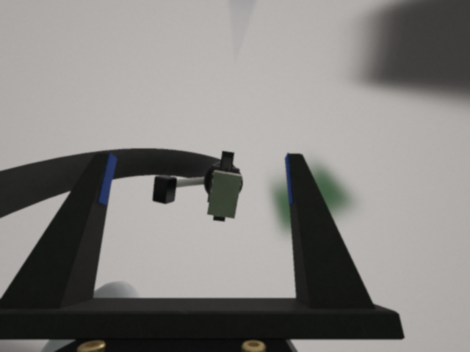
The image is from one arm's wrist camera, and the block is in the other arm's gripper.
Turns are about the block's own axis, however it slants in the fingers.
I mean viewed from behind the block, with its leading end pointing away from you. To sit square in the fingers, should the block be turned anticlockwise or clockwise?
Clockwise
